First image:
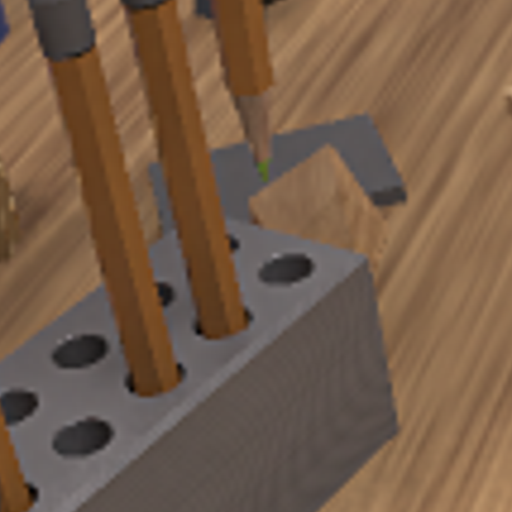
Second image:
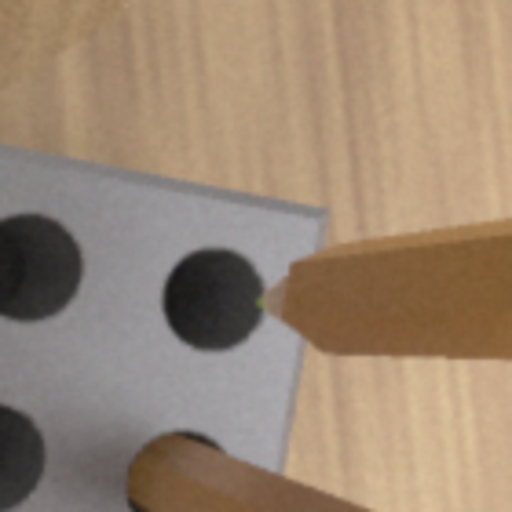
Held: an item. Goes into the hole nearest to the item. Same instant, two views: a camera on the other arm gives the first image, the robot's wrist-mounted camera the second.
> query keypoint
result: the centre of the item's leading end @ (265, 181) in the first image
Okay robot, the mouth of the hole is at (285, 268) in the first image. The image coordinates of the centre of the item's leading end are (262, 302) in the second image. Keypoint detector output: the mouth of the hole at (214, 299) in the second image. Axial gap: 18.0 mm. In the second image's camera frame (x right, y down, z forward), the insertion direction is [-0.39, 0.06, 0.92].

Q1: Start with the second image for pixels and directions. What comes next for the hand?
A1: It's lined up and straight, so push it straight in.
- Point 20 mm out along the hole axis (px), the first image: (265, 172)
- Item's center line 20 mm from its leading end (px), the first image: (248, 77)
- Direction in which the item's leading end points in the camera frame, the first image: [0.14, 0.88, 0.46]
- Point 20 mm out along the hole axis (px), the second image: (273, 303)
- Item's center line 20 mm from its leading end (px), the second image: (339, 298)
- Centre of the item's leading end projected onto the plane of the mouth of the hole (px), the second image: (210, 299)
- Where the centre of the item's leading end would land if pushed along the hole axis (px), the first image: (283, 268)
